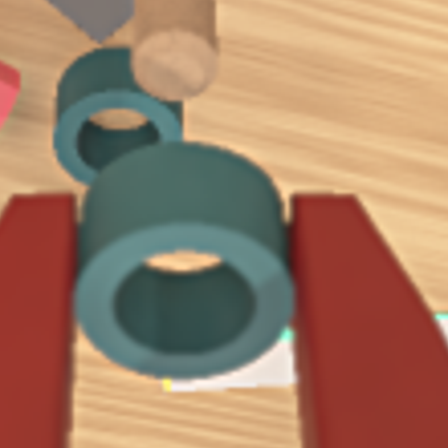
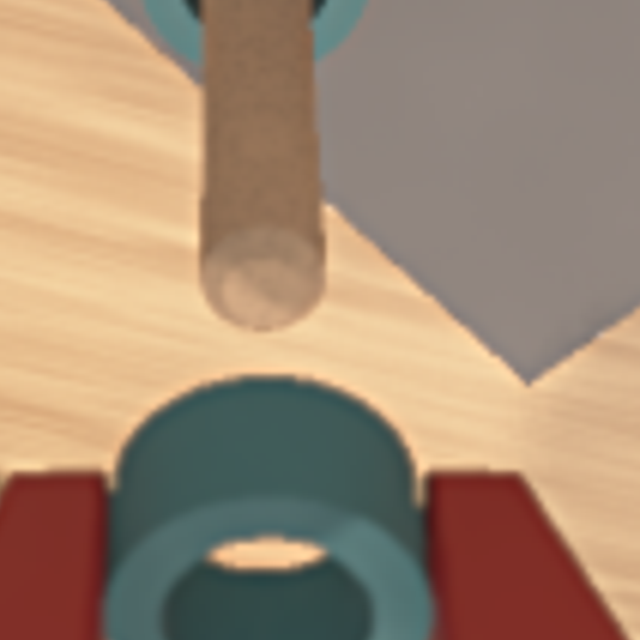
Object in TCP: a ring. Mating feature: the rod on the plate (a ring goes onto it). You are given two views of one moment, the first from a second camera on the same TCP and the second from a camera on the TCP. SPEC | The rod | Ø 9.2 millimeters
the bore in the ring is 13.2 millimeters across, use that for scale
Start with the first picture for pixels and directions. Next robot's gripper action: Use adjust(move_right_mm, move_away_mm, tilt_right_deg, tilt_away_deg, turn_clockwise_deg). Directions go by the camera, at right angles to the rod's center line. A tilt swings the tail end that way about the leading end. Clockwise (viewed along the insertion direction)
adjust(-0.3, -0.7, 0, 0, 0)
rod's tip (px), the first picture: [175, 75]
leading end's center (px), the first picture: [182, 220]
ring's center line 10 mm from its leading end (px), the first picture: [183, 290]
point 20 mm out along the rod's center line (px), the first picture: [178, 194]
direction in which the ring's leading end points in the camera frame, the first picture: [0.00, -0.68, 0.73]
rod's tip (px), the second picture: [263, 293]
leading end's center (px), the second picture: [264, 493]
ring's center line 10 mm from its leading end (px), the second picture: [267, 598]
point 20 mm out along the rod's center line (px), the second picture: [268, 471]
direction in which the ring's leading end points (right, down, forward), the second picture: [0.00, -0.68, 0.73]
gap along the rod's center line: 23.0 mm
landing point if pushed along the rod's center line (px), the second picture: [259, 285]
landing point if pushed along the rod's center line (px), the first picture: [178, 80]
